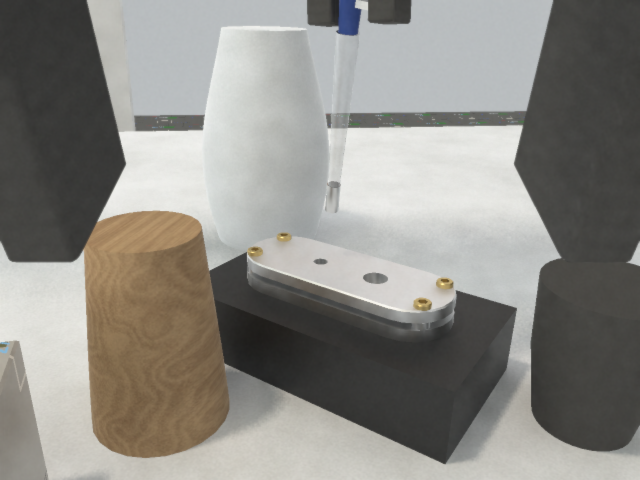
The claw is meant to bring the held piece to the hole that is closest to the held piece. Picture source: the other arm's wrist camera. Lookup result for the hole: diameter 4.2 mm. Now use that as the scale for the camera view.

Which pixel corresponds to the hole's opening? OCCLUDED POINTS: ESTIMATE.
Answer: (320, 261)
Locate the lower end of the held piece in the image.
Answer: (331, 210)
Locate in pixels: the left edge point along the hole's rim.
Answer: (313, 261)
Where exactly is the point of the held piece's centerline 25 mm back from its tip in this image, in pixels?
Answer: (338, 132)
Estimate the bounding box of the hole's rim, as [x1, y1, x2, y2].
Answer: [313, 258, 327, 264]
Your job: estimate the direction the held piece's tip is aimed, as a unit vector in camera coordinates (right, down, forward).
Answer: [-0.07, 0.83, 0.56]
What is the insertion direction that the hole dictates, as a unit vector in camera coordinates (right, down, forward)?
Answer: [-0.02, 0.92, 0.39]
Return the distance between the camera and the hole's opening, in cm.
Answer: 17.5 cm
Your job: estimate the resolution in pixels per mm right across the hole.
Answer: 3.3
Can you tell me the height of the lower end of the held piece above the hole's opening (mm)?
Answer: 14.9 mm
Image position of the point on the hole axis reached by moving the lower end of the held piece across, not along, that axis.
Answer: (321, 215)
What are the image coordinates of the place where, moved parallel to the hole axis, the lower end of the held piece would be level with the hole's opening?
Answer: (330, 255)
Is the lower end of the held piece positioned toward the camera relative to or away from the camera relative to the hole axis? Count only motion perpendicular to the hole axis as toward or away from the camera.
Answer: away
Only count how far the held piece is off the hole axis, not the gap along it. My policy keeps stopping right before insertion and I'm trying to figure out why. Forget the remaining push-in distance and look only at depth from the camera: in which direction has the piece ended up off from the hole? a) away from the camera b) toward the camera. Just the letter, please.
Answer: a
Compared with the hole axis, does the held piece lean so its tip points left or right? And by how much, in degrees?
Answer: left, 3 degrees
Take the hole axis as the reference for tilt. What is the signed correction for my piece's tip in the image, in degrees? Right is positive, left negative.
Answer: 3°
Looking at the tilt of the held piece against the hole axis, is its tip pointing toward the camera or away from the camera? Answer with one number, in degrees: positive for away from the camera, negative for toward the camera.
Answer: 11
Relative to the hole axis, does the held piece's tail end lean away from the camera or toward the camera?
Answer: toward
